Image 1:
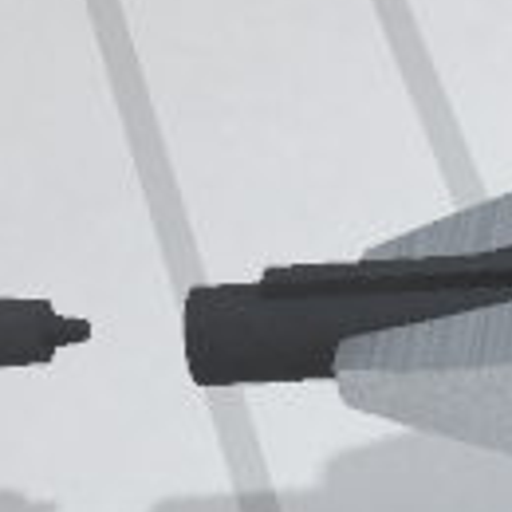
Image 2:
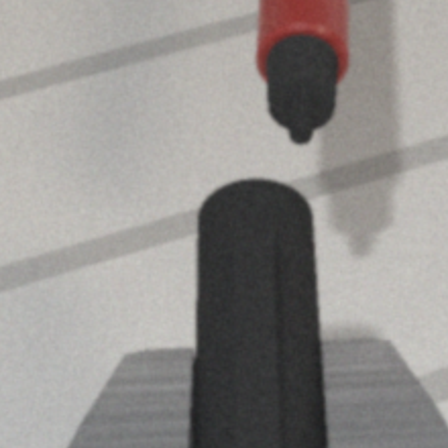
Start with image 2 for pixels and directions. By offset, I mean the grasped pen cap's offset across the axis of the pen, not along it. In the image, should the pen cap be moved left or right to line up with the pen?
Right

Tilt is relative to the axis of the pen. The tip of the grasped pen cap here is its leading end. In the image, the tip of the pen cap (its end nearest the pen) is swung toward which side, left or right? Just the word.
left

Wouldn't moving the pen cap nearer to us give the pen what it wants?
No

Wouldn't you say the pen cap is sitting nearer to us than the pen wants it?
Yes

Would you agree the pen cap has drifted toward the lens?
Yes
